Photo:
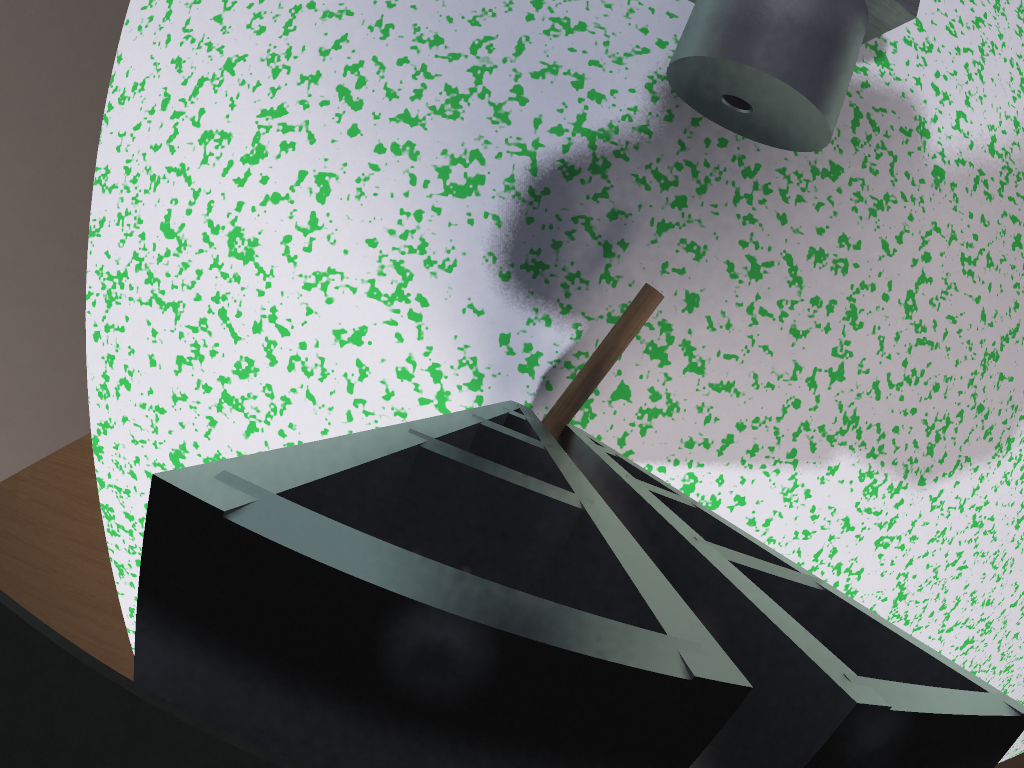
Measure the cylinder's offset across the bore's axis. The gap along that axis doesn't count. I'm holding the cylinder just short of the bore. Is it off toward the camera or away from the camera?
It's off away from the camera.
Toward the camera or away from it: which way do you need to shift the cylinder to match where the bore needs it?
Toward
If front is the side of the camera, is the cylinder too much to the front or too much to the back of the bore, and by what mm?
Too much to the back, 4 mm.
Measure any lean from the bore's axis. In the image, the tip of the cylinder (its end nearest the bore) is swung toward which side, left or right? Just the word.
right
